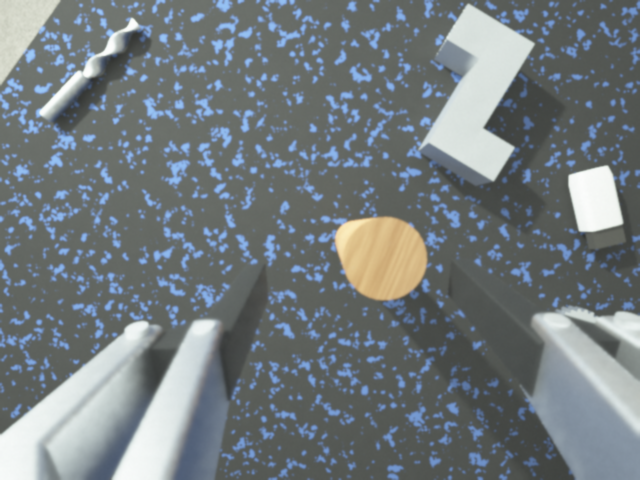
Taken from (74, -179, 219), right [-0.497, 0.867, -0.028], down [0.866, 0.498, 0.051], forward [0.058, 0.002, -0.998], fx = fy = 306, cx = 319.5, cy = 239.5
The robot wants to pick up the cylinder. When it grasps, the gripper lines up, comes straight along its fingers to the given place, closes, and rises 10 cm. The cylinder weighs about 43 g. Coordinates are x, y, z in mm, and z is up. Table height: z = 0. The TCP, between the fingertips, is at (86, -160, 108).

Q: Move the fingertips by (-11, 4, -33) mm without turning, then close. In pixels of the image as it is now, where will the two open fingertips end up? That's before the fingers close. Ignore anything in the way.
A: (299, 253) and (440, 249)

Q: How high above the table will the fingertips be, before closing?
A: 75 mm

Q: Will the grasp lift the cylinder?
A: Yes

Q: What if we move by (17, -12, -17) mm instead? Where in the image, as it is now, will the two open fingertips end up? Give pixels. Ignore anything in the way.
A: (231, 295) and (387, 291)

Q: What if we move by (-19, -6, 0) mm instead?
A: (276, 229) and (460, 224)
